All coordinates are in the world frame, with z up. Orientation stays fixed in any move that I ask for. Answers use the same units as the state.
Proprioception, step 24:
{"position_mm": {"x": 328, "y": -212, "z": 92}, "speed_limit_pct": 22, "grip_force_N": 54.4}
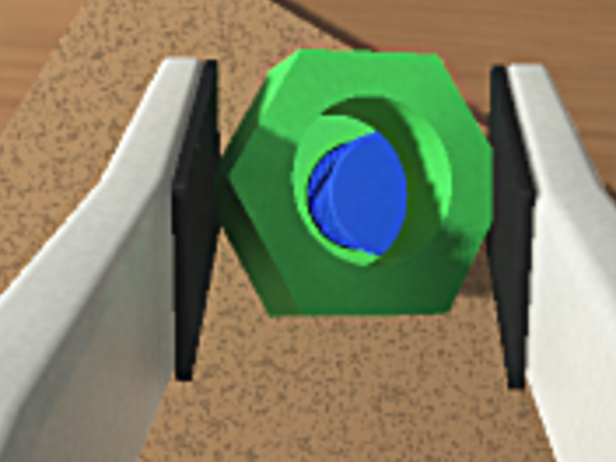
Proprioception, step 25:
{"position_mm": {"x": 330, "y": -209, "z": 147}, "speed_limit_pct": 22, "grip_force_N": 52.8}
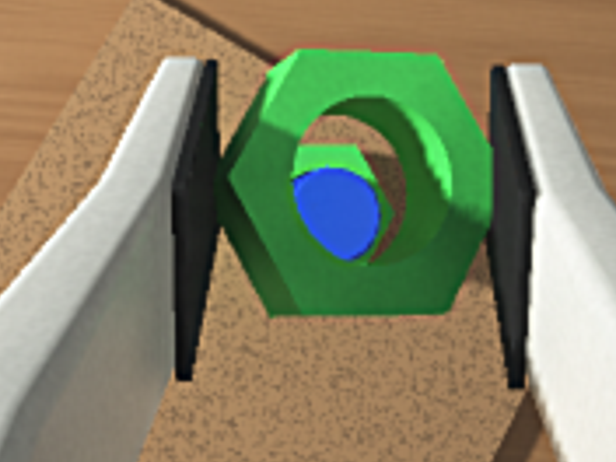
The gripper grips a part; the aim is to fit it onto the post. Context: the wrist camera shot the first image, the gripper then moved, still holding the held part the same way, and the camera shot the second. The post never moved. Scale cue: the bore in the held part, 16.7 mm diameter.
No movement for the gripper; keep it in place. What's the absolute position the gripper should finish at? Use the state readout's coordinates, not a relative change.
{"x": 330, "y": -209, "z": 147}
